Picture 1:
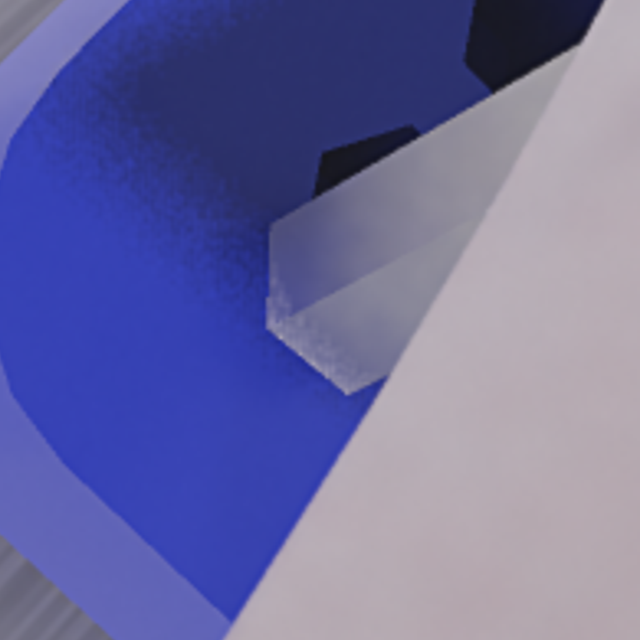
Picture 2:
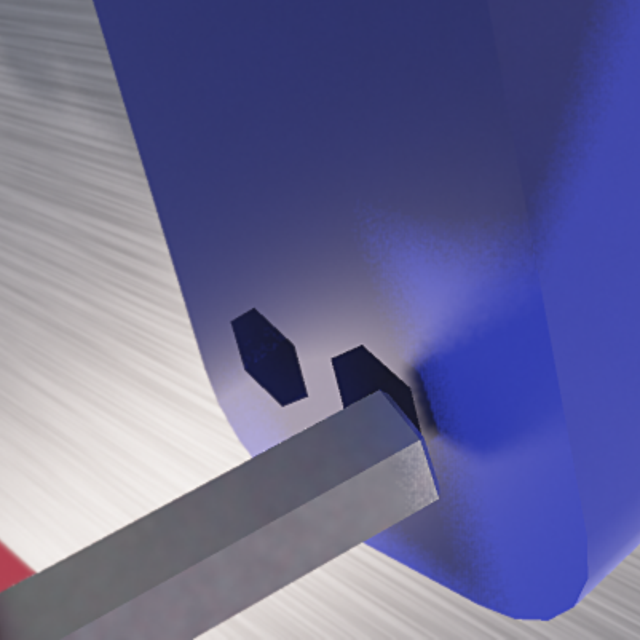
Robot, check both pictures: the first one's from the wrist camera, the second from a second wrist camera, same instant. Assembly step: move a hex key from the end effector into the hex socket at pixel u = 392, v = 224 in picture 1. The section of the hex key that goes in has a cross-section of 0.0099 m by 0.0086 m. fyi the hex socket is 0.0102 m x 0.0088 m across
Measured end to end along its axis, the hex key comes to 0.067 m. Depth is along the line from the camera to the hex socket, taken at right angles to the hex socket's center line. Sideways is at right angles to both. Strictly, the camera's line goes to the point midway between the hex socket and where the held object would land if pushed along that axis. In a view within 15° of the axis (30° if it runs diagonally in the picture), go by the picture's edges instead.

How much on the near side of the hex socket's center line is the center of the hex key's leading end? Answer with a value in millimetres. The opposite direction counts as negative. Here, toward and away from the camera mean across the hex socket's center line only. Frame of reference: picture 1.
4.6
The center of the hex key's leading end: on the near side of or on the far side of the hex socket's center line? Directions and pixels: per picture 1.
near side
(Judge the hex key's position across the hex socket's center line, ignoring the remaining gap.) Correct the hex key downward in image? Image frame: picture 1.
No
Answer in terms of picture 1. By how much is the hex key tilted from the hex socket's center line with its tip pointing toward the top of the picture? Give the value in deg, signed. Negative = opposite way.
-10
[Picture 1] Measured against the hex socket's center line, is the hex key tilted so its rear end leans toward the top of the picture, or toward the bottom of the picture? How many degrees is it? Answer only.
10° up
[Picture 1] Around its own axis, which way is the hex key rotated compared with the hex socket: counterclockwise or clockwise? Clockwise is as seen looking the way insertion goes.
counterclockwise
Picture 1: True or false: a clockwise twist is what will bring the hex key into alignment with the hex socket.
True
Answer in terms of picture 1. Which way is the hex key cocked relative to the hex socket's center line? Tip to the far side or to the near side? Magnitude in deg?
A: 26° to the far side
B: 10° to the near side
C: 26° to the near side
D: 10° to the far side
B
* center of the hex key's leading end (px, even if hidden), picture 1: (341, 294)
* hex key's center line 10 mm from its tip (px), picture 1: (468, 226)
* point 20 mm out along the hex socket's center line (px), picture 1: (611, 170)
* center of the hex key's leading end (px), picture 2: (404, 443)
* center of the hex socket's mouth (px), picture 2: (376, 400)
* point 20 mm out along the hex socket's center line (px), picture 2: (177, 543)
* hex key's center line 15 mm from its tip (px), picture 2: (228, 541)
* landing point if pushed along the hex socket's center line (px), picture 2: (427, 426)
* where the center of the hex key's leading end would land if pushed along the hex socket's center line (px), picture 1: (317, 299)
